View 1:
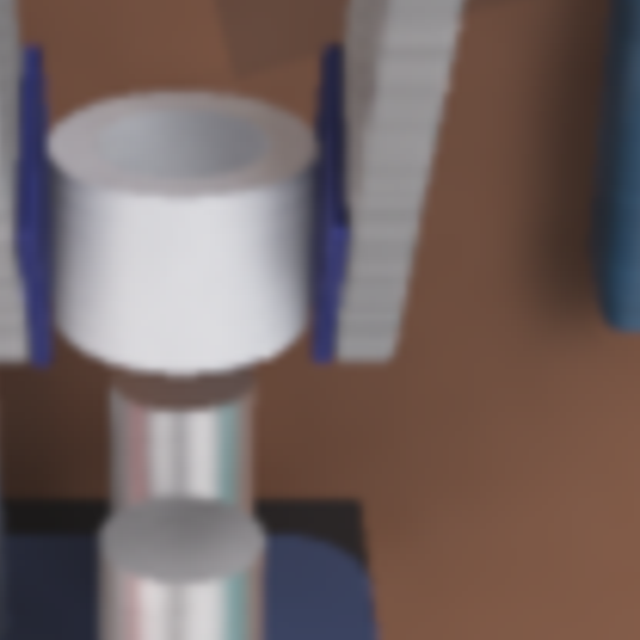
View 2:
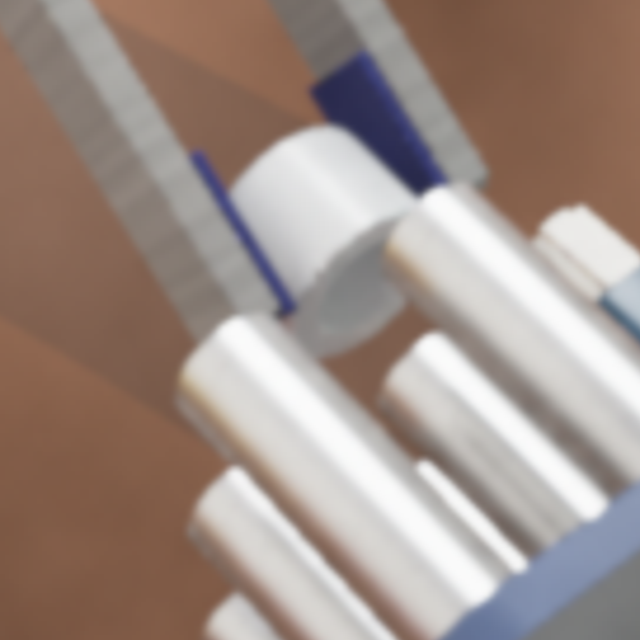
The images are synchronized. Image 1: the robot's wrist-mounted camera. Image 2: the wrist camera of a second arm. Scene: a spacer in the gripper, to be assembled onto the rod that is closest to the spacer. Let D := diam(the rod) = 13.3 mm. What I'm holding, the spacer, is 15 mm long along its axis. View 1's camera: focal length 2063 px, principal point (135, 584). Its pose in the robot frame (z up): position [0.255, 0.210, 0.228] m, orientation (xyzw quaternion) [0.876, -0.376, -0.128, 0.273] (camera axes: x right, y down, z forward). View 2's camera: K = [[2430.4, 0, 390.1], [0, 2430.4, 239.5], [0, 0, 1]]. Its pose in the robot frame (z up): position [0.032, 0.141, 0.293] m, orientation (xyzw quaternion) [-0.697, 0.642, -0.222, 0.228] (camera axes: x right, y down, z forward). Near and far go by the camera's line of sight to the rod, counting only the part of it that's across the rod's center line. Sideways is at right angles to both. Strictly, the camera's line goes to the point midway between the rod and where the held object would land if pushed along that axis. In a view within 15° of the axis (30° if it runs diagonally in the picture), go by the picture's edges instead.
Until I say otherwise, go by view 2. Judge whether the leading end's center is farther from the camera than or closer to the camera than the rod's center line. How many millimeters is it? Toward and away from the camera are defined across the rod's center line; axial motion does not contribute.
closer, 5.9 mm
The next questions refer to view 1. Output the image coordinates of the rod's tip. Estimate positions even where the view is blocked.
(182, 376)
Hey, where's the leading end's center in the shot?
(181, 310)
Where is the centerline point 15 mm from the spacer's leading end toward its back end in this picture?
(182, 147)
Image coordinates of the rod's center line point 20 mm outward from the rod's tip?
(182, 173)
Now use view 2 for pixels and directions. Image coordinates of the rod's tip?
(422, 374)
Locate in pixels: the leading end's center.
(367, 285)
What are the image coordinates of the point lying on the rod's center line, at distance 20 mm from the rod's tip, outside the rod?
(314, 265)
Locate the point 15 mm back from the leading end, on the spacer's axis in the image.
(286, 204)
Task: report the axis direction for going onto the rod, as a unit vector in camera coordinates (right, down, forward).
[0.64, 0.62, -0.46]
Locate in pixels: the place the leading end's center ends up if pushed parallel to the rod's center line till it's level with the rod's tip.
(424, 342)
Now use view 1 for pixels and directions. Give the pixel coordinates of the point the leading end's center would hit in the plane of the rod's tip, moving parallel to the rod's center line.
(181, 412)
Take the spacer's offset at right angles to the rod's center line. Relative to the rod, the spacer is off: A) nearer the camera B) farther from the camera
A
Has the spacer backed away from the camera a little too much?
No
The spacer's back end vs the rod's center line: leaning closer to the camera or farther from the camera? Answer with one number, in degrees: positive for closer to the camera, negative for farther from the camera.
0.0
